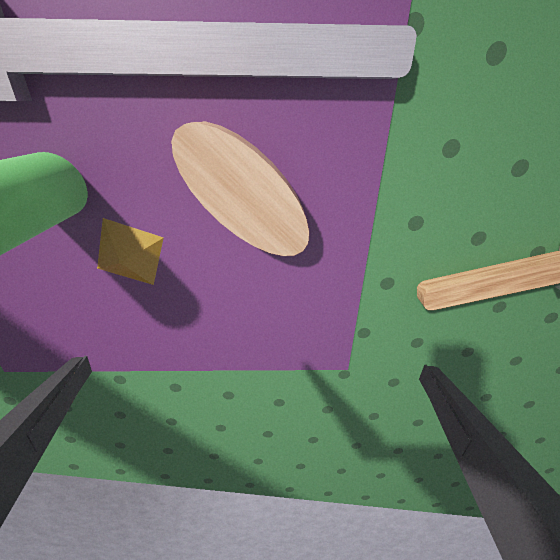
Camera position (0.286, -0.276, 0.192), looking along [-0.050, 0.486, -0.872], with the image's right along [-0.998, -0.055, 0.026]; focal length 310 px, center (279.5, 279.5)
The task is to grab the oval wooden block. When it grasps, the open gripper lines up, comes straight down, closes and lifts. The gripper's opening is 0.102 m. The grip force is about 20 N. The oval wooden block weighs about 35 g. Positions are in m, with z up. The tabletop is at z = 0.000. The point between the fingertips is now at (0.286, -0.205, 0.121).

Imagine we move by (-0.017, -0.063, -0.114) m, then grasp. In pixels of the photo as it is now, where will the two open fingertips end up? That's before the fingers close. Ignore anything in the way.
(204, 118) and (394, 131)

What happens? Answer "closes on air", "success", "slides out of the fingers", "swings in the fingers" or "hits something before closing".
hits something before closing
